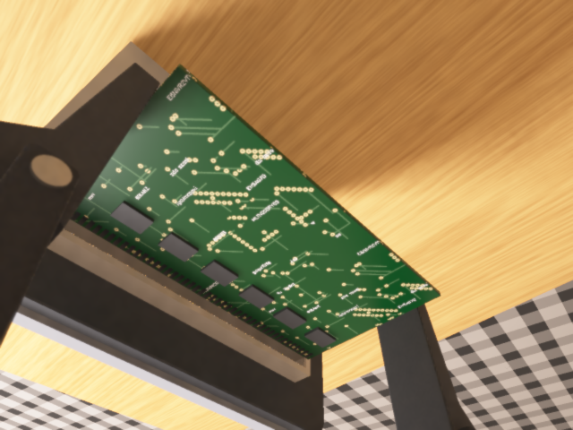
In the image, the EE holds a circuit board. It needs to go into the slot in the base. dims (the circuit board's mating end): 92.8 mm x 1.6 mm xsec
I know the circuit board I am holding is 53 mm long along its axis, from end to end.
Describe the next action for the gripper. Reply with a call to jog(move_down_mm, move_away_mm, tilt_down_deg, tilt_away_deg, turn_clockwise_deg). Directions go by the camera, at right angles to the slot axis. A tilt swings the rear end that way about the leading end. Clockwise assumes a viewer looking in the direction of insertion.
jog(0.1, 0.0, 0, 0, 0)
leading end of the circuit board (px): (202, 295)
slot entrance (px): (197, 298)
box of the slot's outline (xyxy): [45, 207, 304, 365]
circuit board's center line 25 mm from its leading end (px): (258, 256)
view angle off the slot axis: 45°
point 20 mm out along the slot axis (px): (241, 268)
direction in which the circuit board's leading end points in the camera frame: [-0.72, 0.52, 0.46]
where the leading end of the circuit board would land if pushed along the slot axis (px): (197, 298)
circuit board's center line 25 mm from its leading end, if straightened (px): (258, 256)
